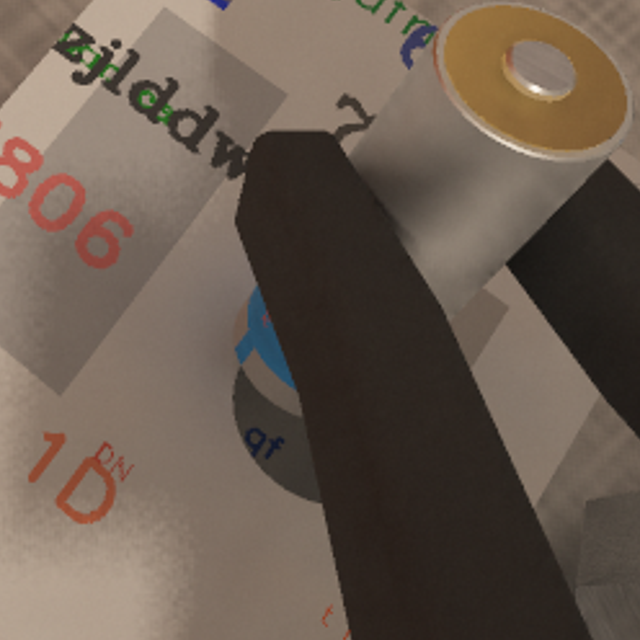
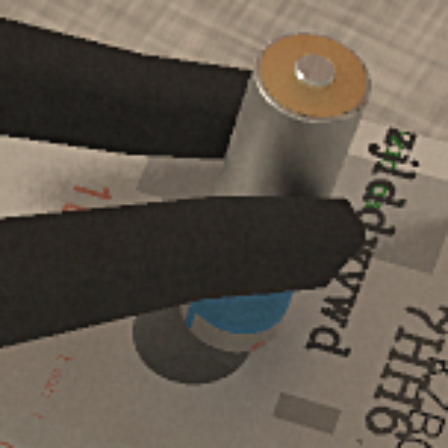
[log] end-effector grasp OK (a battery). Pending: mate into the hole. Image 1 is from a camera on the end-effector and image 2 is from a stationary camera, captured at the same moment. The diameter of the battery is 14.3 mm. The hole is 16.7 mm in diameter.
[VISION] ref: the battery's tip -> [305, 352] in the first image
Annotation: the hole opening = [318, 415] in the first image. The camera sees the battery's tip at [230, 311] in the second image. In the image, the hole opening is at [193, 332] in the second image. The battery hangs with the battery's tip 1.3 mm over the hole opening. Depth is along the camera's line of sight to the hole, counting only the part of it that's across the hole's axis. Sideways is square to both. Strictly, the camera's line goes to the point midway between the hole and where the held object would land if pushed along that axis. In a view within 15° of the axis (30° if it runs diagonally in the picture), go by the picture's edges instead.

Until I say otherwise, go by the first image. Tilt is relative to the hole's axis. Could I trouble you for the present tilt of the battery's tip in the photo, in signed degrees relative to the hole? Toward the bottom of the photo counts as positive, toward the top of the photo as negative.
+8°

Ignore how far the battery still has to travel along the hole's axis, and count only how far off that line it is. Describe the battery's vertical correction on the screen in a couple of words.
Move it down

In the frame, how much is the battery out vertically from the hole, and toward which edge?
5.4 mm, toward the top edge

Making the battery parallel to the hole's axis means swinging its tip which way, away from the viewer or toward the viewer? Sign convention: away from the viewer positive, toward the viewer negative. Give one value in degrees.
5
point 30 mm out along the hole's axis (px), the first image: [457, 339]
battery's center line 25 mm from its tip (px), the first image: [403, 234]
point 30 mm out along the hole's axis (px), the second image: [198, 210]
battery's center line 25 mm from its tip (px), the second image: [269, 201]
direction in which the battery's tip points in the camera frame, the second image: [-0.10, 0.53, 0.84]
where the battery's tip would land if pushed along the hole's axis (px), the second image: [230, 315]
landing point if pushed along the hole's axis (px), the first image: [300, 355]

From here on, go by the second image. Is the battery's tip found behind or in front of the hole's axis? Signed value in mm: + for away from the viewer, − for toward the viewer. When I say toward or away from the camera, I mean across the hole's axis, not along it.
3.1

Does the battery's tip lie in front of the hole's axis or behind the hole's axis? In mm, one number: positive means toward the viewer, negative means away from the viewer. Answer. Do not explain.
-3.1

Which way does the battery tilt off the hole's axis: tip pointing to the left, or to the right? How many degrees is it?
9° left

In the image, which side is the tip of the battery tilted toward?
Left
